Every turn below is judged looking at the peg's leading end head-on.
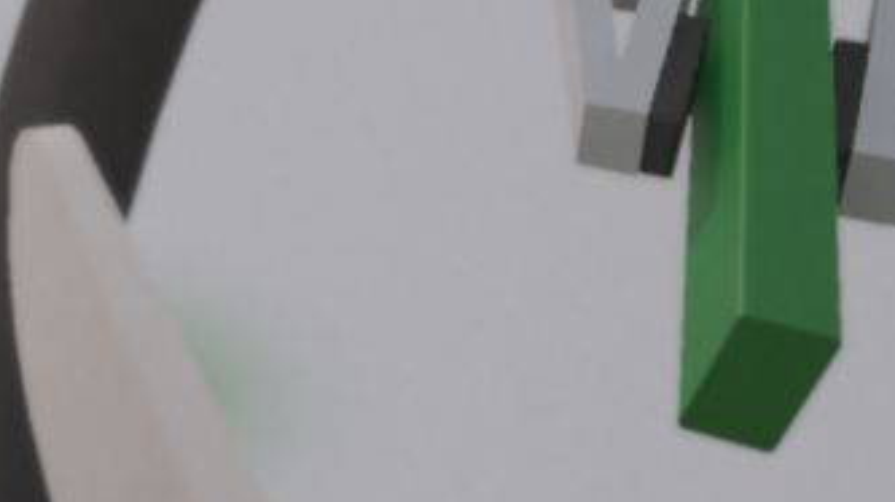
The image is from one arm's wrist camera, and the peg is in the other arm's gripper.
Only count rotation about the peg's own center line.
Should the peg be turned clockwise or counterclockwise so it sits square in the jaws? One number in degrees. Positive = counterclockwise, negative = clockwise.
+11
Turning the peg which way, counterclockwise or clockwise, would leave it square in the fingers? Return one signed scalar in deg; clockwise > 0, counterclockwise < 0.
-11
